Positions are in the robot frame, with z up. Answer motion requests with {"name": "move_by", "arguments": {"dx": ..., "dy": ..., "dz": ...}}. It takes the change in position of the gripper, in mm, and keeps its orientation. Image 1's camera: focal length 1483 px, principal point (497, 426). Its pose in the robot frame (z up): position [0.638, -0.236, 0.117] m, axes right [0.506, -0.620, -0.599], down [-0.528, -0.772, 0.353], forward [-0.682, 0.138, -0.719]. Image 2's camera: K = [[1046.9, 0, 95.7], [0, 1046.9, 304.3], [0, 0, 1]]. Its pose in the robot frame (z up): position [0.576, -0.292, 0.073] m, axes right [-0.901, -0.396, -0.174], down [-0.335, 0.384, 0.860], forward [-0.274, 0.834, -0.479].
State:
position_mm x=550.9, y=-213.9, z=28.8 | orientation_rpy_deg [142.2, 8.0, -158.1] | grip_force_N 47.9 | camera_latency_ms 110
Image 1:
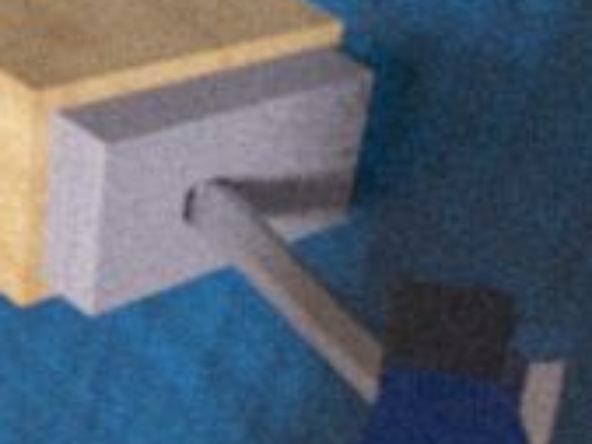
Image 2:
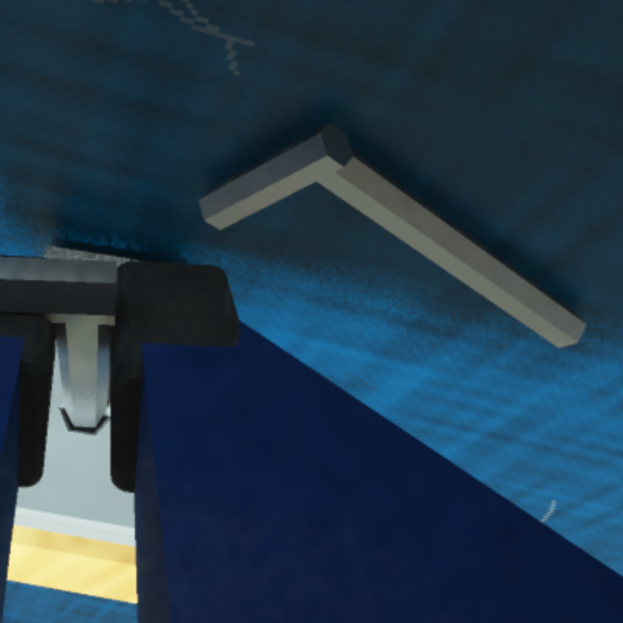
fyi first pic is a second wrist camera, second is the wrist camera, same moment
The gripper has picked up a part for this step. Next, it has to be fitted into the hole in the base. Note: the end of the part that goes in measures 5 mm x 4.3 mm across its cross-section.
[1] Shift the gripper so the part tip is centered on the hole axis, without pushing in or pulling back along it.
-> {"name": "move_by", "arguments": {"dx": -0.1, "dy": 0.0, "dz": 0.0}}
